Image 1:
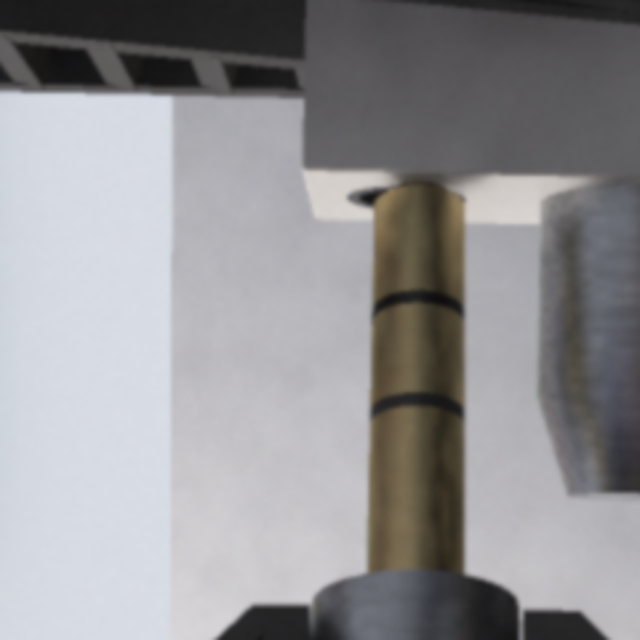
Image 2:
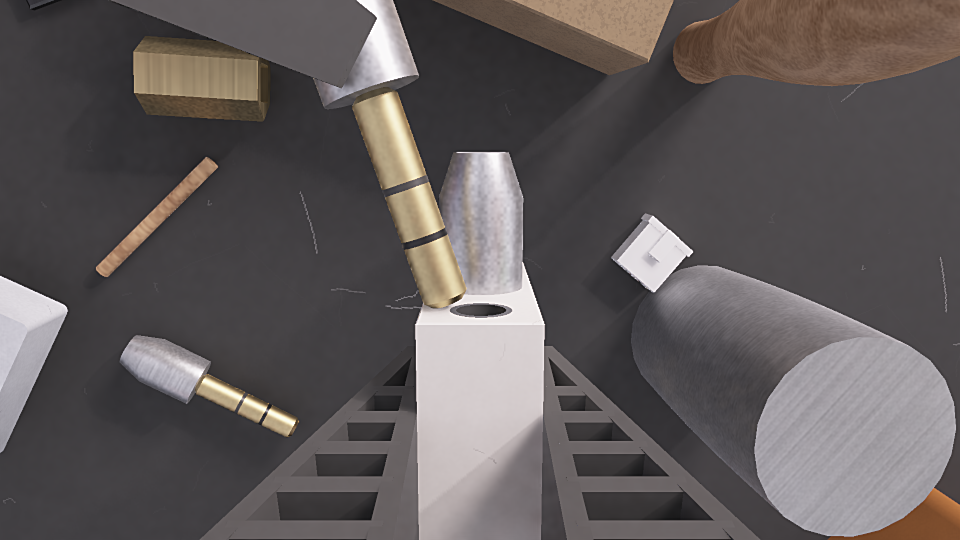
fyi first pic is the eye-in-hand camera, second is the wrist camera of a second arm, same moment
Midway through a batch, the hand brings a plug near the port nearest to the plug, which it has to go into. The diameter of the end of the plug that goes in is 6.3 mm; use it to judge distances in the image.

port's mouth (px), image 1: (406, 199)
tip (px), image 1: (419, 197)
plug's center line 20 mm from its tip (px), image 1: (417, 461)
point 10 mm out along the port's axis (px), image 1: (403, 337)
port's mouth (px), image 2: (481, 310)
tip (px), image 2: (447, 302)
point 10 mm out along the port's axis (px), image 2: (481, 238)
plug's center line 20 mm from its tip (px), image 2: (398, 164)
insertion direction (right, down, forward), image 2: [0.00, 0.98, 0.18]
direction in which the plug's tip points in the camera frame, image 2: [0.33, 0.93, 0.16]
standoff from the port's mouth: 0.9 mm
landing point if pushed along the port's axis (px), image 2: (447, 308)
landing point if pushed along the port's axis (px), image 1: (420, 185)
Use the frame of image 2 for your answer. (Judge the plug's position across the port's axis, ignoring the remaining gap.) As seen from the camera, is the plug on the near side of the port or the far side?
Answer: far
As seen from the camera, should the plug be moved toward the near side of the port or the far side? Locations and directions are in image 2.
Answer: near
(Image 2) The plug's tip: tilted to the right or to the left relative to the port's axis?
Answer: right
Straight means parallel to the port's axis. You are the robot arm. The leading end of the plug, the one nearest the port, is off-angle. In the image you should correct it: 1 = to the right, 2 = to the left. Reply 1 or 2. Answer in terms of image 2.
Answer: 2
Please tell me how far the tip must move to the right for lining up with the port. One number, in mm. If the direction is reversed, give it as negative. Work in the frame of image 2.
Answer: 4.6
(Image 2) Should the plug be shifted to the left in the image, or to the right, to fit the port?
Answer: It should be shifted to the right.
